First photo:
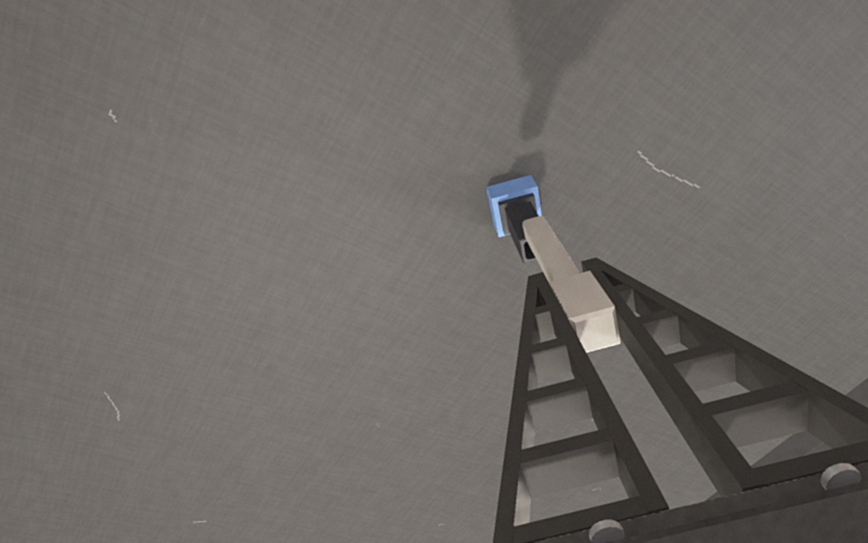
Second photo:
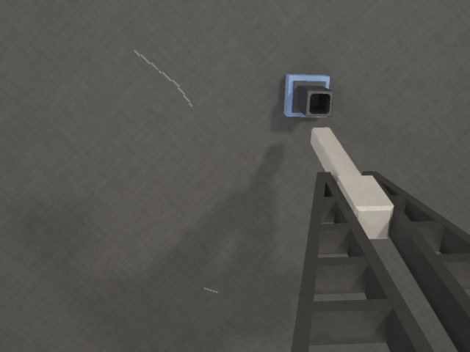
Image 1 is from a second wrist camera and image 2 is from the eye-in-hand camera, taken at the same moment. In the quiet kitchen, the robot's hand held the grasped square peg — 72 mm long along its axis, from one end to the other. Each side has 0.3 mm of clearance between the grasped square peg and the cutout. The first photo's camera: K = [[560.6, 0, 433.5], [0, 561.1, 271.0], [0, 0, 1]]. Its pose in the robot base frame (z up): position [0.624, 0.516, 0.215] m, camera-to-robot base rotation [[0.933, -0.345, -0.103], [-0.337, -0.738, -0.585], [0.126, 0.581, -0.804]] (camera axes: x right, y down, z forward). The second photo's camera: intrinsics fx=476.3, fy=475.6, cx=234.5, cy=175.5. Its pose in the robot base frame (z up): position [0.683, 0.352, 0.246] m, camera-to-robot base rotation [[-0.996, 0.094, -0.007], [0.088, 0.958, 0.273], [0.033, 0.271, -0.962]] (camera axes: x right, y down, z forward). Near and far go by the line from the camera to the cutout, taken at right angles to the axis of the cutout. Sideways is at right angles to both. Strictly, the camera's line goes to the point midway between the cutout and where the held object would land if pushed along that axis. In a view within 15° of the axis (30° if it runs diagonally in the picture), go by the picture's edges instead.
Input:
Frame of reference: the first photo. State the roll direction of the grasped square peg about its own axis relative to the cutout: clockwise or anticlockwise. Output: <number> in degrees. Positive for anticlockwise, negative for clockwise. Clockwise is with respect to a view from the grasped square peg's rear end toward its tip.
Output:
2
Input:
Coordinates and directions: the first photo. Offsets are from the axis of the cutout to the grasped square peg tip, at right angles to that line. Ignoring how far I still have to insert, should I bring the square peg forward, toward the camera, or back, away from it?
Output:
I should bring it back.
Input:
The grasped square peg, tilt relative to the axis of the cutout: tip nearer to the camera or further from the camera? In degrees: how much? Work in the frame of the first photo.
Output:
10° further
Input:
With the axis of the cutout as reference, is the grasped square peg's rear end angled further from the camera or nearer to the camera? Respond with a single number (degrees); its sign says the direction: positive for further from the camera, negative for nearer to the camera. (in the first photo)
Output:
-10
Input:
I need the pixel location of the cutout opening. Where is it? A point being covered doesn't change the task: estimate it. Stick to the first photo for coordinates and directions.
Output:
(535, 248)
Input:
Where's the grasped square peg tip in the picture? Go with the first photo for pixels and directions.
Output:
(534, 228)
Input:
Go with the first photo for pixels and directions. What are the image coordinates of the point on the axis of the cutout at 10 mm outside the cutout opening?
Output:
(542, 263)
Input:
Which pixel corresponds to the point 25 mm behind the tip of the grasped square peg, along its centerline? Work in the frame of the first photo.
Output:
(551, 256)
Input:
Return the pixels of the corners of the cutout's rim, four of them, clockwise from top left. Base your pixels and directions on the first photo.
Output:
(523, 242), (545, 236), (547, 254), (526, 260)
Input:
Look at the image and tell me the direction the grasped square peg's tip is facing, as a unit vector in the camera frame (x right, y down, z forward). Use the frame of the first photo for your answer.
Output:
[-0.06, -0.44, 0.90]
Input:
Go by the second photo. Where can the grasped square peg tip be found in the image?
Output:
(320, 136)
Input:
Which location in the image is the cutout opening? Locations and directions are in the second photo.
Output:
(319, 103)
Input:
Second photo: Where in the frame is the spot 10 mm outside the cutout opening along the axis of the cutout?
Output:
(324, 106)
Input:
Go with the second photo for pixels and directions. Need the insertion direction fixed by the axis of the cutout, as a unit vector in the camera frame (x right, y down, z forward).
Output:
[-0.03, -0.27, 0.96]
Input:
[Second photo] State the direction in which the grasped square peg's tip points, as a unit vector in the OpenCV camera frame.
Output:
[-0.06, -0.44, 0.90]
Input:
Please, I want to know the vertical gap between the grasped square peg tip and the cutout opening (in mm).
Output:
5.5
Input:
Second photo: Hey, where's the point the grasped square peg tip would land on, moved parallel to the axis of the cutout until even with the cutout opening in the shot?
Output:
(318, 134)
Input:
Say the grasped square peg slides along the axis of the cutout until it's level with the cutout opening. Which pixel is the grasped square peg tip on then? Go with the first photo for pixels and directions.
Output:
(530, 220)
